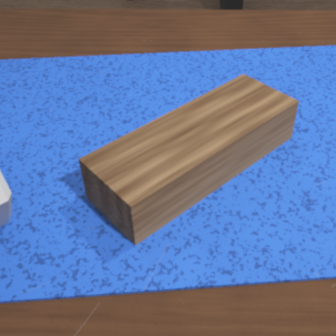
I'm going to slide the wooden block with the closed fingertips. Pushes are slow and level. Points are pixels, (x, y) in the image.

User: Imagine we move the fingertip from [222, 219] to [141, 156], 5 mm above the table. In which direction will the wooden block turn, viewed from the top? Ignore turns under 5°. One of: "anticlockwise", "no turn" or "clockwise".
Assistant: clockwise
